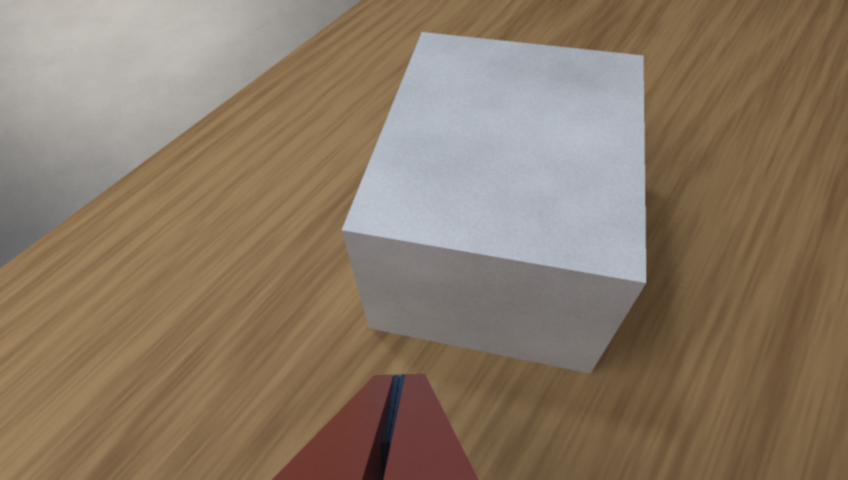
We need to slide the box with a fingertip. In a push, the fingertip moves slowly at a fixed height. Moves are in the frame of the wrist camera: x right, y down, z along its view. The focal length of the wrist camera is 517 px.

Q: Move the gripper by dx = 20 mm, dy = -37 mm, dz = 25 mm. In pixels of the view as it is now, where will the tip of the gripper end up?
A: [467, 250]

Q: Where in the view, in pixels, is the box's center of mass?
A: [502, 195]

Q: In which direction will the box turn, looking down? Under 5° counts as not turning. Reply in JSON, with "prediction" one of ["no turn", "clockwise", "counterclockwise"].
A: {"prediction": "no turn"}

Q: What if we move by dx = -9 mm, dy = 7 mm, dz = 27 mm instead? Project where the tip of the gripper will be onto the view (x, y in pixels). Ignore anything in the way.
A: [376, 388]

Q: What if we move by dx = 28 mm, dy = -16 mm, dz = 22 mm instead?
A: [494, 318]

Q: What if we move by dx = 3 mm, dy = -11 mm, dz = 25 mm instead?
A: [412, 331]

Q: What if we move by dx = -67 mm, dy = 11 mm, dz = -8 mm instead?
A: [135, 443]

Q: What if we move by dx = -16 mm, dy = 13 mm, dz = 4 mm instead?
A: [344, 433]

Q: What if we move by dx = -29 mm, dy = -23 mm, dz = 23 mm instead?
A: [311, 294]
